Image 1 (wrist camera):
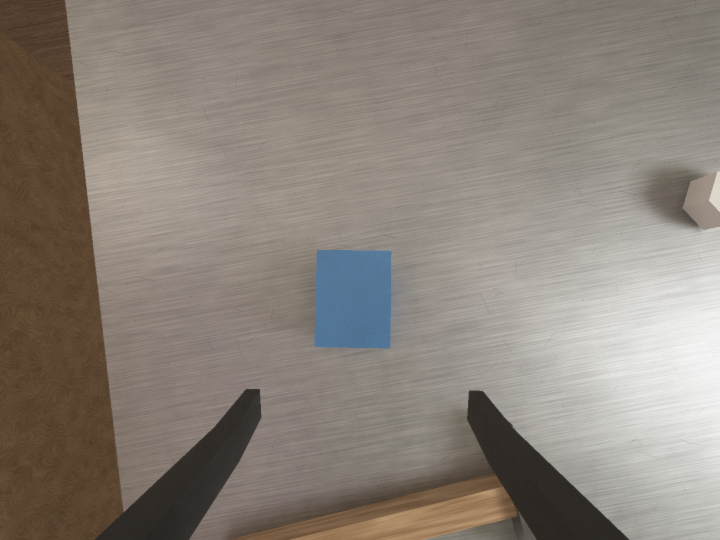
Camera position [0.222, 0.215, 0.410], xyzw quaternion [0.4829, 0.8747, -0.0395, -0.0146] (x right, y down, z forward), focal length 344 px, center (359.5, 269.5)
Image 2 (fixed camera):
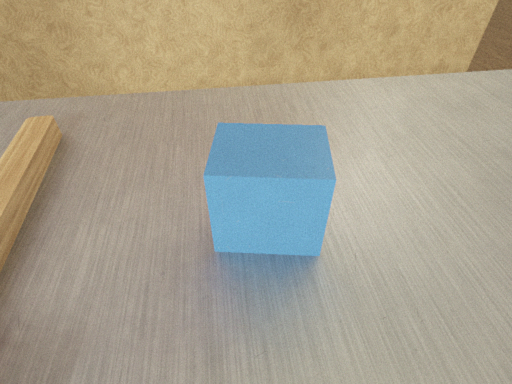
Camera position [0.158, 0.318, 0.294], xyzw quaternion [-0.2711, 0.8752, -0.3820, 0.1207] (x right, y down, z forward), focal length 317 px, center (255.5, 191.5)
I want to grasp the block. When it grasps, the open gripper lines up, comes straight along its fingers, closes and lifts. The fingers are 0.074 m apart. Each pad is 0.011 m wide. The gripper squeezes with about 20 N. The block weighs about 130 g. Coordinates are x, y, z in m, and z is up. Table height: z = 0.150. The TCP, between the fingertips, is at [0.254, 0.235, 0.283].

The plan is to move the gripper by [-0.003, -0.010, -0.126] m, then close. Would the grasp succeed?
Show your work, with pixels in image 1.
Open fingertips: [303, 339] and [405, 340]
Their height above the table: 0.008 m
Way in: clear.
The fingers overlap it by 0.018 m from their tips.
Width at the pads: 0.044 m
Once gripped, the pads press on it head-on.
Weight: about 130 g
Center of mass: [354, 298]
The pads can hold that.
Answer: Yes.
